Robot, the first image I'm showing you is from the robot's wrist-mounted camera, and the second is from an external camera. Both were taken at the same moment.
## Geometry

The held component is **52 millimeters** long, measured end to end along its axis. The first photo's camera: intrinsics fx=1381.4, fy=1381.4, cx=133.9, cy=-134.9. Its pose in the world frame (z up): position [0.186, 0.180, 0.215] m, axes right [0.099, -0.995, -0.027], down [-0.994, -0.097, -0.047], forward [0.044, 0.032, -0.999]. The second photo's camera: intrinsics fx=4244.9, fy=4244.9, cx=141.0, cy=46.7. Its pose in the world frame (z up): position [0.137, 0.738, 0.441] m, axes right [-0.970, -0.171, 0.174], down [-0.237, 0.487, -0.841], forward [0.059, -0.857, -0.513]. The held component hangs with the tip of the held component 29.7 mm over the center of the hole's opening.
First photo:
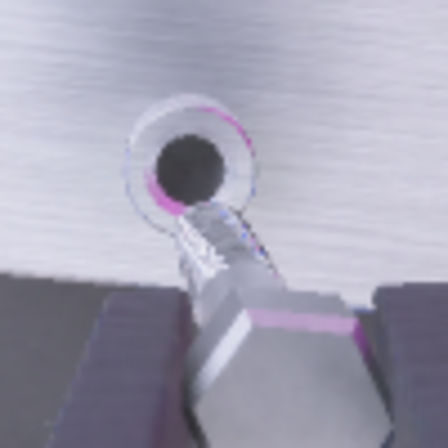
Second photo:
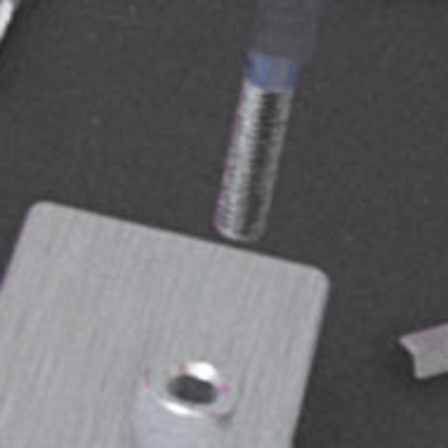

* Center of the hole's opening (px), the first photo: (190, 172)
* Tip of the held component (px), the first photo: (212, 239)
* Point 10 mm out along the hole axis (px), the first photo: (191, 187)
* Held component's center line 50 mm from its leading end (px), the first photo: (288, 405)
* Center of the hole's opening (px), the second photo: (194, 383)
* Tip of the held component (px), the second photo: (238, 228)
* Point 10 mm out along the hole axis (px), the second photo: (205, 333)
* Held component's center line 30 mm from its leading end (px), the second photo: (272, 63)
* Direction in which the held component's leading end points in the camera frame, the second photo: [-0.17, 0.88, 0.45]
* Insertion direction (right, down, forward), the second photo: [-0.17, 0.84, 0.51]
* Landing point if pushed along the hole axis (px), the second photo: (204, 378)
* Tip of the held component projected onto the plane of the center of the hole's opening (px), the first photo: (205, 184)
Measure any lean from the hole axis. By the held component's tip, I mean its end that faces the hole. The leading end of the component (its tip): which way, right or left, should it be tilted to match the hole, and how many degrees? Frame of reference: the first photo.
Right, 4°
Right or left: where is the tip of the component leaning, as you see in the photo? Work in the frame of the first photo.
left
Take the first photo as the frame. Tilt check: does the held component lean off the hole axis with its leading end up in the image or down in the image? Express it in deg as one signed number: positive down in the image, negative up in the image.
1
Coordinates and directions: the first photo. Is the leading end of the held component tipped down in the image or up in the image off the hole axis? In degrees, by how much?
Down, 1°
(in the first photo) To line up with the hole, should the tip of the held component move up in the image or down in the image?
Up
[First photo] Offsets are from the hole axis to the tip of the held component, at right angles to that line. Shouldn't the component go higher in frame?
Yes
